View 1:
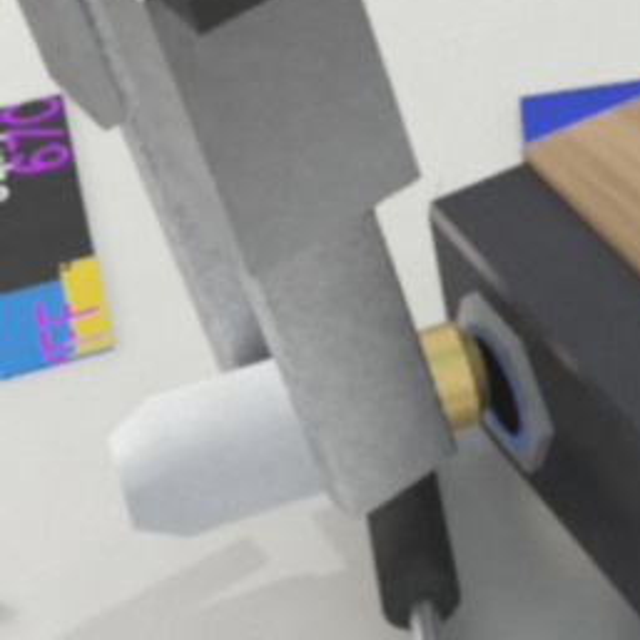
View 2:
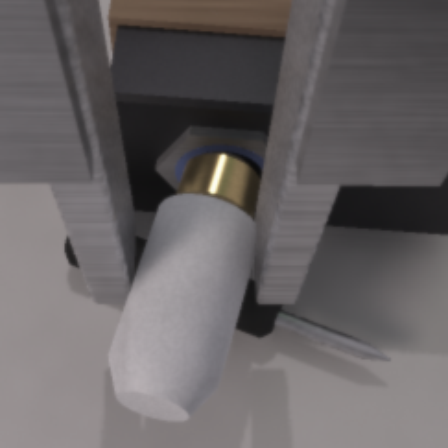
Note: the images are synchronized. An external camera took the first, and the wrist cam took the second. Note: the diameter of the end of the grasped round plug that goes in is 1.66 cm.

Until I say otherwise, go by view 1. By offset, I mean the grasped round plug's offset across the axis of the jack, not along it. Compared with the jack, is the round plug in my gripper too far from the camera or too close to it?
It's too close to the camera.
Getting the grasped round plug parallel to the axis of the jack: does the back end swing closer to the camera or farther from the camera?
Closer
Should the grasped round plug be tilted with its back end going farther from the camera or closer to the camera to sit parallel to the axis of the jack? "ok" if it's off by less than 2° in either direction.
Closer
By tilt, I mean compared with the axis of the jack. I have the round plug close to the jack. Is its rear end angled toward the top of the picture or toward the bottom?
Top
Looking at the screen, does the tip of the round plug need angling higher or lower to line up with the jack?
Higher
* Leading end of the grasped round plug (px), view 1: (478, 366)
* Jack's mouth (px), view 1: (495, 386)
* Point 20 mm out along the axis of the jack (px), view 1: (376, 441)
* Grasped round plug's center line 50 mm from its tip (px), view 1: (147, 475)
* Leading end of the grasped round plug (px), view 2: (226, 169)
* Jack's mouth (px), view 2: (223, 174)
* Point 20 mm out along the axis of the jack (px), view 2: (217, 255)
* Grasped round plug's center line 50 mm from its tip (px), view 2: (158, 387)
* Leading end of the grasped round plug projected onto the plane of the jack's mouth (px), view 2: (226, 160)
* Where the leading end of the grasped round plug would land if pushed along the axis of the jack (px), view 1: (492, 360)
